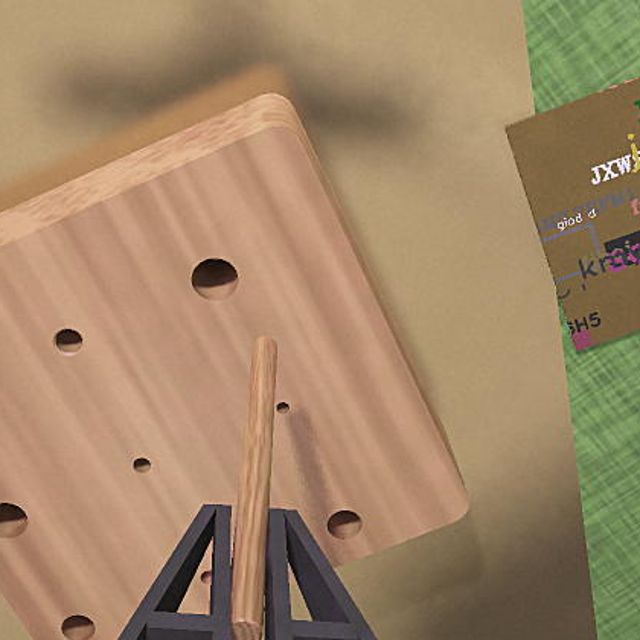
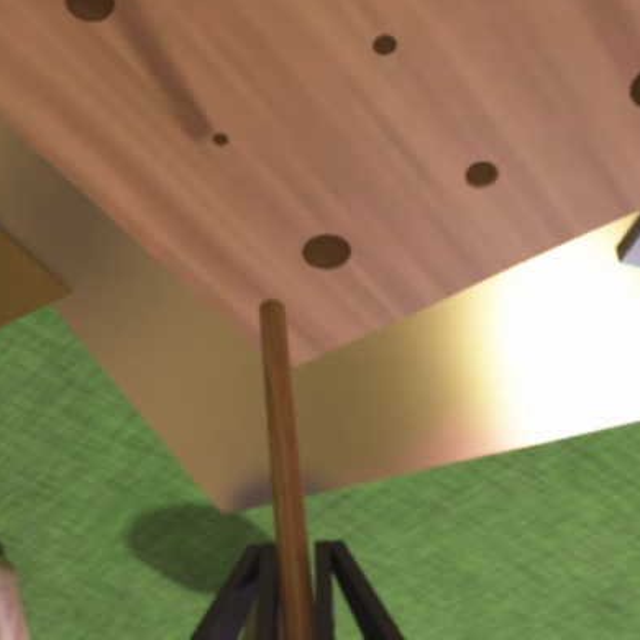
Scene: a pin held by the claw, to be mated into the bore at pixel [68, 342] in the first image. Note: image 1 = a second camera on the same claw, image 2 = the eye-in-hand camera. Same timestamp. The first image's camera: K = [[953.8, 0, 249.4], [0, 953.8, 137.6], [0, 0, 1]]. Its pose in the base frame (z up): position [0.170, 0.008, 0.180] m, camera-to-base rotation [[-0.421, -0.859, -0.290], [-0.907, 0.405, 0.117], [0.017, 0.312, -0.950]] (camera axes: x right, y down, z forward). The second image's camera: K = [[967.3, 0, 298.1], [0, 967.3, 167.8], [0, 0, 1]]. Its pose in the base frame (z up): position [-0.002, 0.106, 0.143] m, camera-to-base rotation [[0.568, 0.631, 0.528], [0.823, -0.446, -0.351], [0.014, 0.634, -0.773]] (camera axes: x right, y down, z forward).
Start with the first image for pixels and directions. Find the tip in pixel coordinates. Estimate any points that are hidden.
[265, 346]
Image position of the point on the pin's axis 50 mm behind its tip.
[249, 561]
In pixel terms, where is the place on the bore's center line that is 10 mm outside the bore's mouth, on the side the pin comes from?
[59, 371]
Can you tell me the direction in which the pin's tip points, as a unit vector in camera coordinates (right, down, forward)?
[0.05, -0.31, 0.95]
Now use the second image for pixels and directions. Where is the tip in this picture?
[271, 307]
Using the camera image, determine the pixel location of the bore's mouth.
[481, 174]
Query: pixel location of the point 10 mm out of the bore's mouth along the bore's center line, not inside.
[491, 216]
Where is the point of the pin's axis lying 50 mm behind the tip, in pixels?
[298, 615]
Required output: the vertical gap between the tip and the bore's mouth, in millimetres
15.7 mm
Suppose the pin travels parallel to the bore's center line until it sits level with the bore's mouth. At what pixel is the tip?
[272, 239]
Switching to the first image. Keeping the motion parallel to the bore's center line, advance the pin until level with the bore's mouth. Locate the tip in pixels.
[262, 302]
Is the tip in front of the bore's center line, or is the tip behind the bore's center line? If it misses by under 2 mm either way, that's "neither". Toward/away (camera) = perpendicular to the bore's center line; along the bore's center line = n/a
in front
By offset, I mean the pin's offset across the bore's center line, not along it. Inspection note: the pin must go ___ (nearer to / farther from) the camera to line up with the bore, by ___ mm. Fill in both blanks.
Farther from, 13.3 mm
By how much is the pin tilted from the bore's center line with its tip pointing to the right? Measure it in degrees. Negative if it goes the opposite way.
+4.1
